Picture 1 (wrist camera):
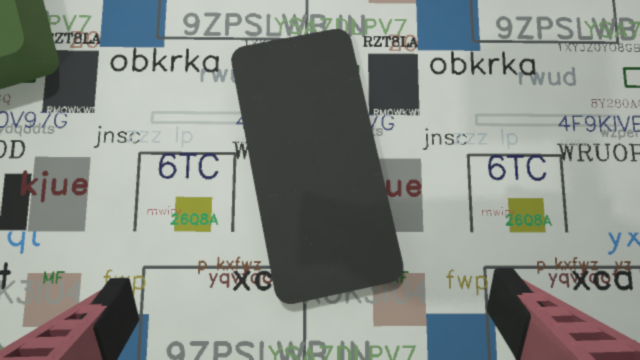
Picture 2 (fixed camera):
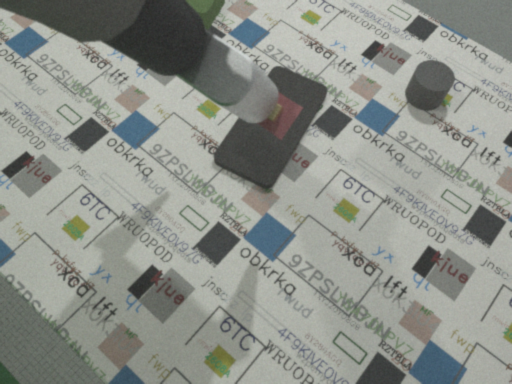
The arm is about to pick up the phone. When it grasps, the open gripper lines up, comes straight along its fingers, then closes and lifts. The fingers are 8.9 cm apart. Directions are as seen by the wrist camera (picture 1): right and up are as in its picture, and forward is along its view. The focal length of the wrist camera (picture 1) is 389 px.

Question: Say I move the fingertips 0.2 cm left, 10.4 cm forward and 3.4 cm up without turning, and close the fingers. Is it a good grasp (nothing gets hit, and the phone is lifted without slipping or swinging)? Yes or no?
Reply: Yes

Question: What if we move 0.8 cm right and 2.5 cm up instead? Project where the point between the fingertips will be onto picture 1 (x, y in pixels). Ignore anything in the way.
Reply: (346, 192)

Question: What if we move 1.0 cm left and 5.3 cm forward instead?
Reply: (290, 253)
